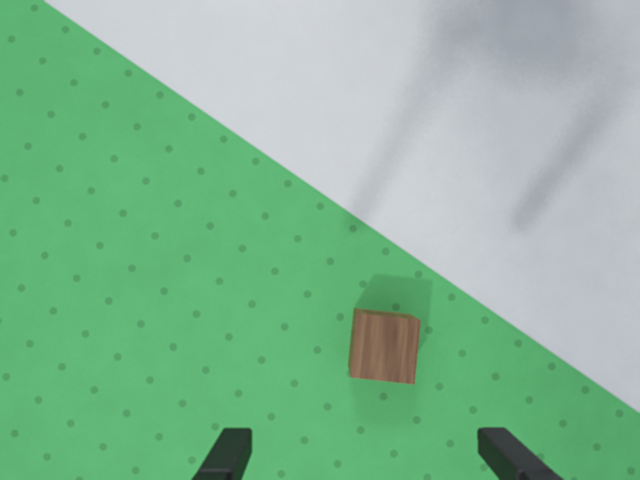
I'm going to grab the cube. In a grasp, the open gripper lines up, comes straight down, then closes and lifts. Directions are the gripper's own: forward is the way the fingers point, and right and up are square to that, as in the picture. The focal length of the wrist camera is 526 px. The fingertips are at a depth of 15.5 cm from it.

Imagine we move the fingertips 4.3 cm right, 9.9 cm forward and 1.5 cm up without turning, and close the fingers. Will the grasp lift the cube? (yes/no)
no

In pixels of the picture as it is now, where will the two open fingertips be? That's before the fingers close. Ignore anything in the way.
(369, 340) and (505, 339)
